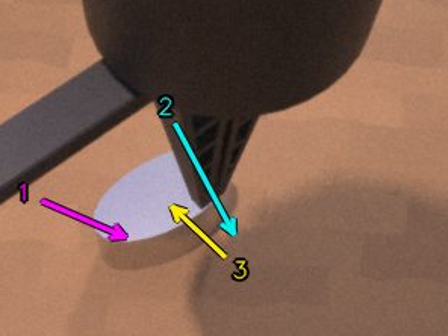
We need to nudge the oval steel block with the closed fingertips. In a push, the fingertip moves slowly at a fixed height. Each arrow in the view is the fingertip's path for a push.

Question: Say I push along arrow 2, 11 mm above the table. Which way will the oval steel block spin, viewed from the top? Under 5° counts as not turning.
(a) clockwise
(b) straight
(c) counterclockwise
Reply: a
